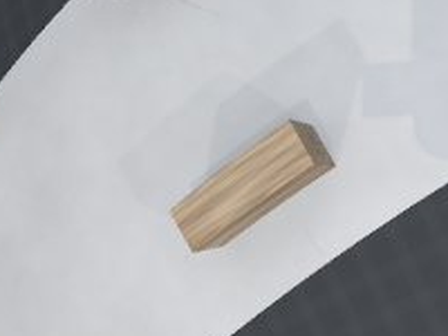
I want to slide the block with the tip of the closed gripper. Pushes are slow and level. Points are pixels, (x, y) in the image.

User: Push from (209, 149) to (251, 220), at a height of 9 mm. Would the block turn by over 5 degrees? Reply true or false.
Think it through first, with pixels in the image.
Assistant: In the image, it goes mostly down.
The center of mass is at (251, 186). Projected to the push's height, it's at (258, 186).
The push's line passes left of the center of mass.
Pushing down, left of the center of mass, turns it counterclockwise.
Answer: true
